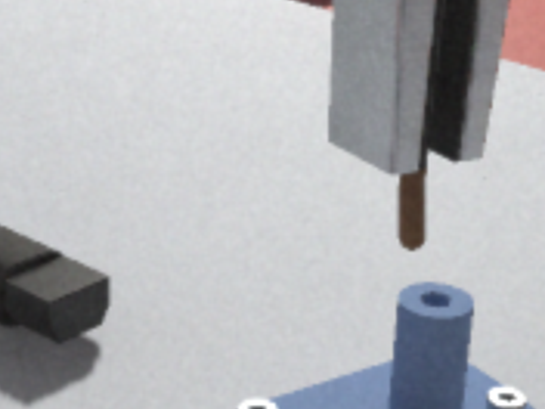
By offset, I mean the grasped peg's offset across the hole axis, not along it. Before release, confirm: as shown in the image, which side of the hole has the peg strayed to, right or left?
Left
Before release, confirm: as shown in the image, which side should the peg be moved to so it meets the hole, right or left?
Right
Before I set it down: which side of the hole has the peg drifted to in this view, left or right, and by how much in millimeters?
Left, 4 millimeters
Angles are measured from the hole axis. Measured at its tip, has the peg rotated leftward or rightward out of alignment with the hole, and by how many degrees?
Rightward, 4.0°
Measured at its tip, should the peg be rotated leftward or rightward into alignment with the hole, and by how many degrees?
Leftward, 4.0°
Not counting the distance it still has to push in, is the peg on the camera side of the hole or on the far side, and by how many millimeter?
On the camera side, 3 mm.
